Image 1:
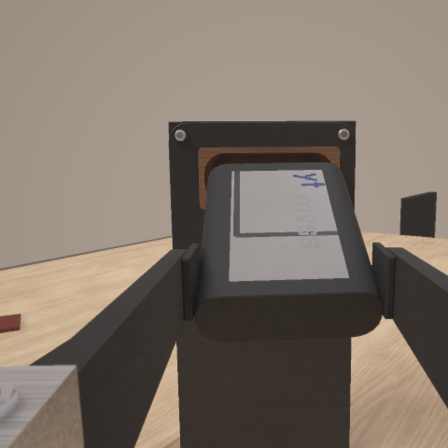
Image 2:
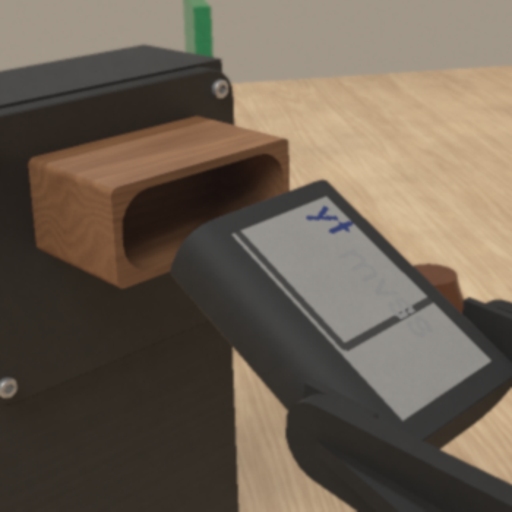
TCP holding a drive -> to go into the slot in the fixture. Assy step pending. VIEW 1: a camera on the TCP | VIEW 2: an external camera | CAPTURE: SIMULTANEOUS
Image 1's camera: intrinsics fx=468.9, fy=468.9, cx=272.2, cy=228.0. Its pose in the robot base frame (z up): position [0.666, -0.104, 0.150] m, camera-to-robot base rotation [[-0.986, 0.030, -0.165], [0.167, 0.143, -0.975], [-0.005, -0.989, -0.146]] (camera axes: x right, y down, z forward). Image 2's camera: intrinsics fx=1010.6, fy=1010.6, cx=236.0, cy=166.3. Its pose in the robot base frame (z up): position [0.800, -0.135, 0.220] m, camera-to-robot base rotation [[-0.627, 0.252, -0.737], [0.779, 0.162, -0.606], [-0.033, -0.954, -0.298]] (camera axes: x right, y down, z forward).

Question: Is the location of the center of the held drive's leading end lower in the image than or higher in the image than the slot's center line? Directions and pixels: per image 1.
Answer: Lower

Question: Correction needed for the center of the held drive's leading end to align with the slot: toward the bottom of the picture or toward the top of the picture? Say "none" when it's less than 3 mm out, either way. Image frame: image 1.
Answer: none

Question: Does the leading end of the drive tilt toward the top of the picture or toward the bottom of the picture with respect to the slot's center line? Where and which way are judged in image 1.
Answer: Up

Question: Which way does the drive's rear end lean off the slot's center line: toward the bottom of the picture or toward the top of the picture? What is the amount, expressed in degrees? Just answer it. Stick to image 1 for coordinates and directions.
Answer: 31° down

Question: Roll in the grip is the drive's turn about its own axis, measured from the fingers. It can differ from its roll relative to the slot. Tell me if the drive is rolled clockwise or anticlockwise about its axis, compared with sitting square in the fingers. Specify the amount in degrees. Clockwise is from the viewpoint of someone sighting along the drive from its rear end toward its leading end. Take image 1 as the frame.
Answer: 1° clockwise

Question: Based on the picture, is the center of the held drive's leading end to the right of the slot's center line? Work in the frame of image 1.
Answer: Yes

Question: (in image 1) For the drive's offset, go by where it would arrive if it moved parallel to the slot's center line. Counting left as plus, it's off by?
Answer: -2.1 mm

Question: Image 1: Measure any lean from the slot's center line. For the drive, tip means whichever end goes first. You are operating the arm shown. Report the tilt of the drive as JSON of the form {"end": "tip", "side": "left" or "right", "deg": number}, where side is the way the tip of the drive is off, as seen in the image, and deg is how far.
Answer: {"end": "tip", "side": "left", "deg": 2}
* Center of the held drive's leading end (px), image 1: (275, 183)
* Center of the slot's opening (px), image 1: (269, 178)
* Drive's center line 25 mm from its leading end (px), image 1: (280, 229)
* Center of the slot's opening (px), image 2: (208, 209)
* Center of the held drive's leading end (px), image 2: (252, 226)
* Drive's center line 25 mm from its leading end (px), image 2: (328, 307)
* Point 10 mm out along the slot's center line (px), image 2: (238, 219)
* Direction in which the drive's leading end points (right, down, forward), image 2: [-0.62, -0.65, 0.44]
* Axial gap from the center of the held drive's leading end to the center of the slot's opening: 12.4 mm
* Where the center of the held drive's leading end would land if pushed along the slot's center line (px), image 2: (215, 213)
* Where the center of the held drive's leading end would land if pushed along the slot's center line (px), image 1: (275, 182)
